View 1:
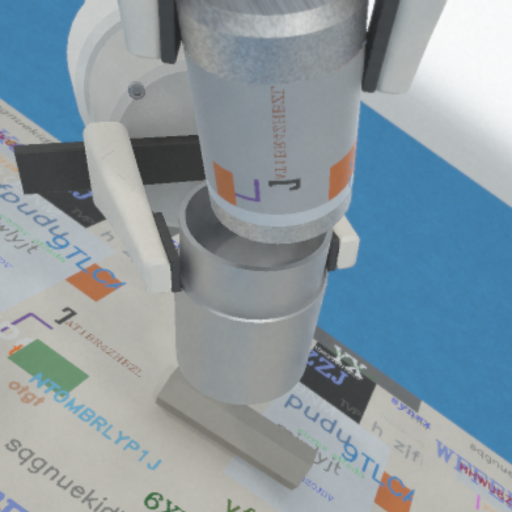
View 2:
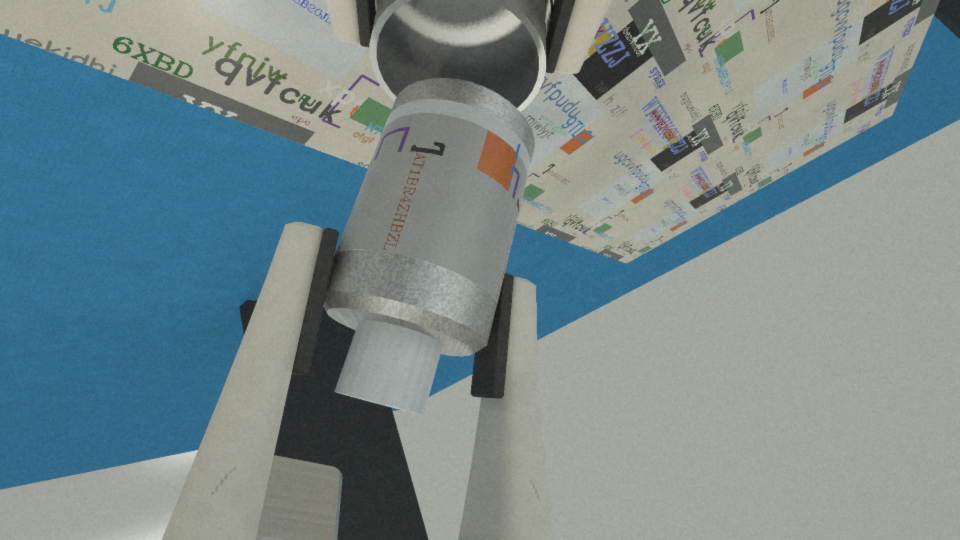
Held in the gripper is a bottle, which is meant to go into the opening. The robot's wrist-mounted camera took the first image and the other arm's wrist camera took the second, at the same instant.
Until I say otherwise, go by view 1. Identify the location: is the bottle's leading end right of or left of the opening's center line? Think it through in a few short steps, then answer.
Leading end at [280, 198], opening at [257, 218]
Gap along the axis ≈ 9.5 mm
Pushed straight in, it lands at [275, 232]
Its miss has a component of 20.4 px right
Scale that way ≈ 4.34 px/mm
Offset = 20.4 / 4.34 = 4.7 mm
Final answer: right
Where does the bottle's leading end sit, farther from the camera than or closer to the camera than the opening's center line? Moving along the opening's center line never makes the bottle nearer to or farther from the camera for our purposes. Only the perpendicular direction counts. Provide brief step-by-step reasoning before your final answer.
View 1: leading end at [280, 198], opening at [257, 218]
View 2: leading end at [465, 126], opening at [458, 69]
Let g be the gap along the axis, d the offset away from view 1's camera, and s the offset to the right in view 1
s ≈ 4.7 mm
In view 1 it looks 4.8 mm out along the axis: 0.79 g + 0.61 d - 0.01 s = 4.8
In view 2 it looks 10.7 mm out along the axis: 0.69 g - 0.68 d + 0.27 s = 10.7
Solving: g = 9.4 mm, d = -4.3 mm
Final answer: closer
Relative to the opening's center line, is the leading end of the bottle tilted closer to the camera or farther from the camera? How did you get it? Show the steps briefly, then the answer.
If it were straight, the bottle would be seen about 54° from end-on
It's seen about 47° from end-on
Its rear end leans 54 - 47 = 7° closer to the camera, so its leading end points farther from the camera
Final answer: farther
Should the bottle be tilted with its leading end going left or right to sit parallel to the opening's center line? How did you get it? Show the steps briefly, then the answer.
Leading end at [280, 198]
30 mm back along its center line: [275, 66]
If it were straight, that would be at [301, 57]
The difference has a component of 24.3 px left
At about 5.72 px/mm, that's 24.3 / 5.72 = 4.2 mm
Its rear end leans asin(4.2 / 30) = 8° that way, so its leading end points right
Final answer: left
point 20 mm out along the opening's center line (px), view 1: [265, 140]
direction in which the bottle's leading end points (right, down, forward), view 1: [0.02, 0.54, 0.84]
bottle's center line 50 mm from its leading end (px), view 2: [393, 359]
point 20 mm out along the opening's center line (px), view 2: [450, 148]
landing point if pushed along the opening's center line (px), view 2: [468, 91]
